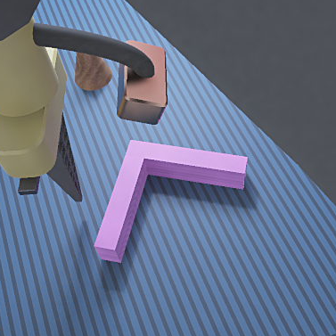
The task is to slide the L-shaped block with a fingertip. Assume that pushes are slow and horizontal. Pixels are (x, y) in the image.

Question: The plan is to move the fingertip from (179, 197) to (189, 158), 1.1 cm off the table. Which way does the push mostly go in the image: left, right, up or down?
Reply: up

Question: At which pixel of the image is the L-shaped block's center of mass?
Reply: (159, 183)

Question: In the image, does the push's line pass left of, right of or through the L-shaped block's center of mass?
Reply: Right of it

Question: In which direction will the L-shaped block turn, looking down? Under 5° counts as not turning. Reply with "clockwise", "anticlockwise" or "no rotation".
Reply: anticlockwise
